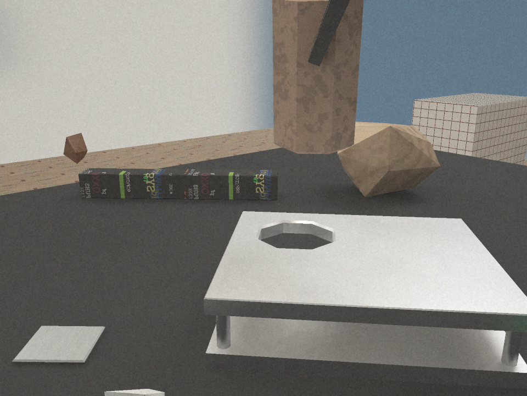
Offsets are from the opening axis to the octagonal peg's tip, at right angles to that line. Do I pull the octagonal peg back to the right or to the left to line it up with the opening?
left
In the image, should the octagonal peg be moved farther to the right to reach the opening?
No
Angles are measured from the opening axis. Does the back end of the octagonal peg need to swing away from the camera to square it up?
Yes
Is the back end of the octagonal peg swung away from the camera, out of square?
No
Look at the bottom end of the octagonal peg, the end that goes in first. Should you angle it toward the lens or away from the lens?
toward
